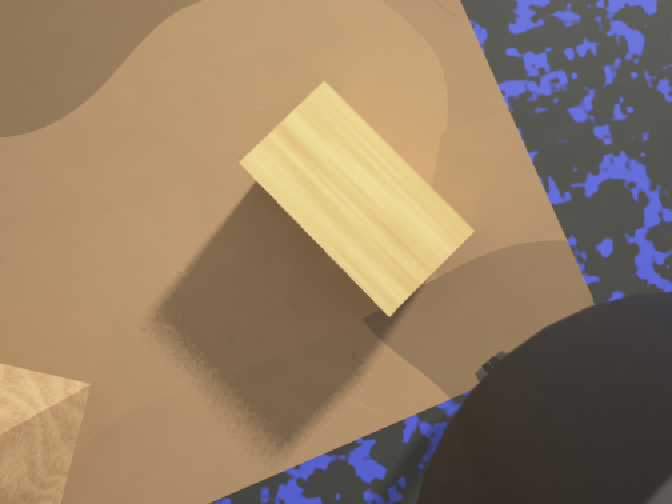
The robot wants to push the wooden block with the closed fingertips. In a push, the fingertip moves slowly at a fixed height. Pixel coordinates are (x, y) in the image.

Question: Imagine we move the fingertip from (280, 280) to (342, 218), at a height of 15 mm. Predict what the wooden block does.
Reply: It slides along with almost no turn.
